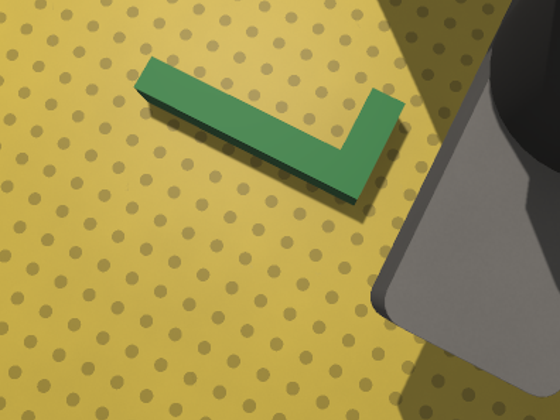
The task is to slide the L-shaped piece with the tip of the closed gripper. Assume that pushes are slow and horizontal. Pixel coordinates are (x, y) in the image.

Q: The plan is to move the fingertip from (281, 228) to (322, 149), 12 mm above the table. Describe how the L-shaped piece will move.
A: It slides, and turns counterclockwise by about 20° (seen from above).
